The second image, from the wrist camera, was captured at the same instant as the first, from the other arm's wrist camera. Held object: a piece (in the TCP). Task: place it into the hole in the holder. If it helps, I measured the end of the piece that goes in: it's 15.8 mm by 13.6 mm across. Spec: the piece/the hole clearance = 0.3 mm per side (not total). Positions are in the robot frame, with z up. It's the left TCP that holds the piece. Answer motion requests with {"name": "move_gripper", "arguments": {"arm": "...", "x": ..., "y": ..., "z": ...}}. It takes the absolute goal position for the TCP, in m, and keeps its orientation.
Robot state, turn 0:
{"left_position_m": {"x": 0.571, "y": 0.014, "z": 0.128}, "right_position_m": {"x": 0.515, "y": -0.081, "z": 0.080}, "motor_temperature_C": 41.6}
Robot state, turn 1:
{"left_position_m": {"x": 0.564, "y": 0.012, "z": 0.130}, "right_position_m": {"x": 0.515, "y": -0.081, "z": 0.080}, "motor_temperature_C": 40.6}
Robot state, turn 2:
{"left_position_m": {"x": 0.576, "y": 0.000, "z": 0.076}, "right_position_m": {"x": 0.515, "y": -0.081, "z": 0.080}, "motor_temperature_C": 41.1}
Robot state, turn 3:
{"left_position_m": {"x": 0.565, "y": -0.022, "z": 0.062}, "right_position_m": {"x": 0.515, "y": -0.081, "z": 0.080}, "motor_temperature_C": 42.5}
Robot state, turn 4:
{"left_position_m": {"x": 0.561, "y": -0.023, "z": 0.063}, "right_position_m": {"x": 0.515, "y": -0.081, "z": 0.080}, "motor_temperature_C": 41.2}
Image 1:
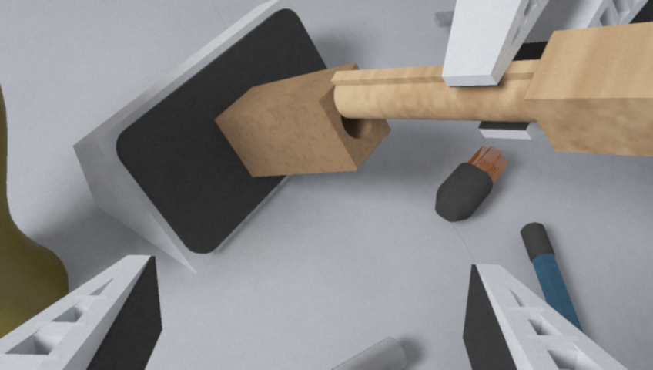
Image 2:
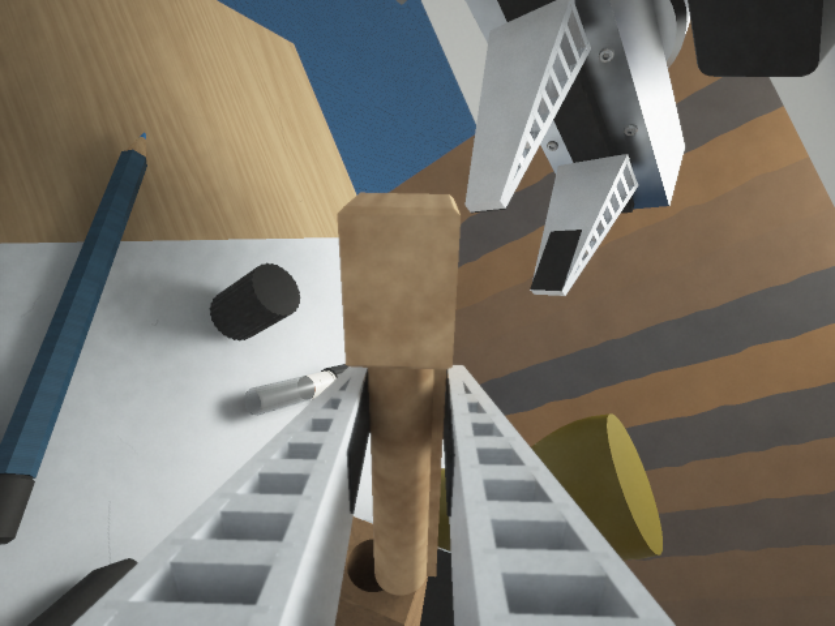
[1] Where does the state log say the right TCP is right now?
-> {"x": 0.515, "y": -0.081, "z": 0.080}

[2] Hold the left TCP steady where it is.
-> {"name": "move_gripper", "arguments": {"arm": "left", "x": 0.561, "y": -0.023, "z": 0.063}}
